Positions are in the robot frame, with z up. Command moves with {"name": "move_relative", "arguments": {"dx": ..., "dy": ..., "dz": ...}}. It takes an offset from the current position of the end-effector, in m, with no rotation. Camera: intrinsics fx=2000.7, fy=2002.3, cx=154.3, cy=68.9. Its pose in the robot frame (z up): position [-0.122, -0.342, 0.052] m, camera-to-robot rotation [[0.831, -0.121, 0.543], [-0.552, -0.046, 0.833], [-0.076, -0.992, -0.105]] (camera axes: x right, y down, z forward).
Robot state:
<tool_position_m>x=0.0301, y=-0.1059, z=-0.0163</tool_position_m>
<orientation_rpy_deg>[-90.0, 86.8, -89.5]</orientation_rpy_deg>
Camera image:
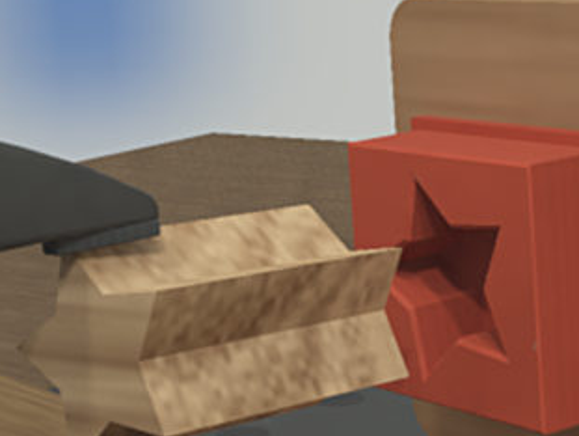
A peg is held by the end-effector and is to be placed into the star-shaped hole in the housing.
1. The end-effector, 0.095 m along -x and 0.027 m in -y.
{"name": "move_relative", "arguments": {"dx": -0.0950, "dy": -0.0270, "dz": 0.0000}}
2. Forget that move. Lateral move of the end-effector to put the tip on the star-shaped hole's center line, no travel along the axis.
{"name": "move_relative", "arguments": {"dx": 0.0000, "dy": -0.0011, "dz": 0.0004}}
